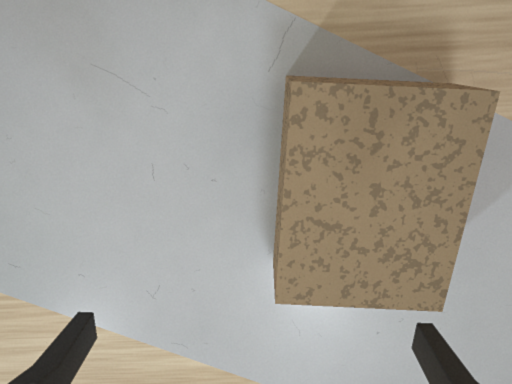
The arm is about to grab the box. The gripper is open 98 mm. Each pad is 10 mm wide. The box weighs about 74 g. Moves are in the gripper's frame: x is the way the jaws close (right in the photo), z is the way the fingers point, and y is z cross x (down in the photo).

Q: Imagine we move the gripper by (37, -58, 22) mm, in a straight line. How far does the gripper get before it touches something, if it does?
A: All the way

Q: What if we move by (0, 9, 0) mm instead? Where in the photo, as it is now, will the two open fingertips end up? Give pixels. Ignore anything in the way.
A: (99, 348) and (408, 358)

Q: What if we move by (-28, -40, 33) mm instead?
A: (41, 167) and (317, 175)
